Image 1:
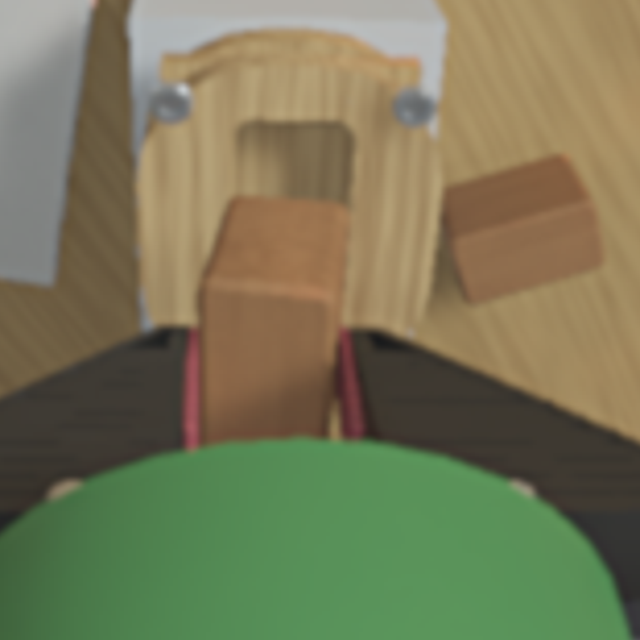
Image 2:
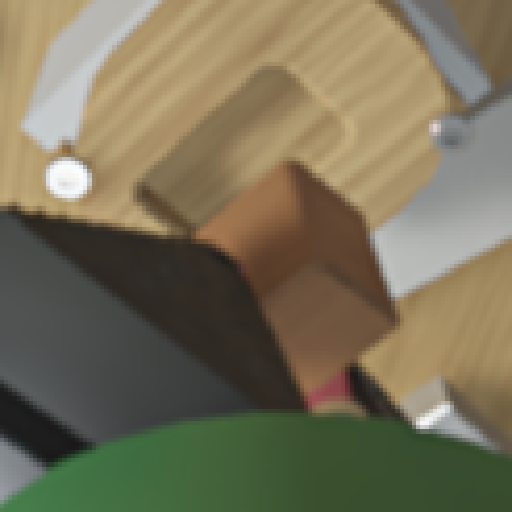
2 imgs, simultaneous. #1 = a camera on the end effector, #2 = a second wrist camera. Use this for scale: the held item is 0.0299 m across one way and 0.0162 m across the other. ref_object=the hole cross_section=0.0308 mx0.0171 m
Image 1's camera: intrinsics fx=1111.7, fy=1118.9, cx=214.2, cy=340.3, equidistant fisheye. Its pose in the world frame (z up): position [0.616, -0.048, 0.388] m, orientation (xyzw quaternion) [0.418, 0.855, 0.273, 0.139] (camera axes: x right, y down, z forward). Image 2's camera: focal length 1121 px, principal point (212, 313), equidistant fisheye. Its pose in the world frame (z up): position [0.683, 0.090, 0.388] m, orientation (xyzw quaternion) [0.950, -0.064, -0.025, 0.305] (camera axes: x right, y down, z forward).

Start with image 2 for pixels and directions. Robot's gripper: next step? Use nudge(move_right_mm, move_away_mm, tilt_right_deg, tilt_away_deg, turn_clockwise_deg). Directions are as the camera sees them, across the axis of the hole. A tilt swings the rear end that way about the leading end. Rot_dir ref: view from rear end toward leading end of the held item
nudge(-0.5, -1.7, -6, -7, 0)
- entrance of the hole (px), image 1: (288, 218)
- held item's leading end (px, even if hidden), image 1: (285, 292)
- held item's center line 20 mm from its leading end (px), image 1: (265, 382)
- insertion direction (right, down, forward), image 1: [0.01, -0.58, 0.81]
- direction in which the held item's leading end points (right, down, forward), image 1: [0.17, -0.57, 0.80]
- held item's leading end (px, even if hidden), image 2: (249, 251)
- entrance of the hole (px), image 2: (242, 164)
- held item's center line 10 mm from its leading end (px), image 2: (259, 300)
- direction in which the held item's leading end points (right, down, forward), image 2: [-0.11, -0.67, 0.74]
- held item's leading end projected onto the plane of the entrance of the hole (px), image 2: (246, 174)
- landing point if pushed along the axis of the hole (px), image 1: (278, 213)
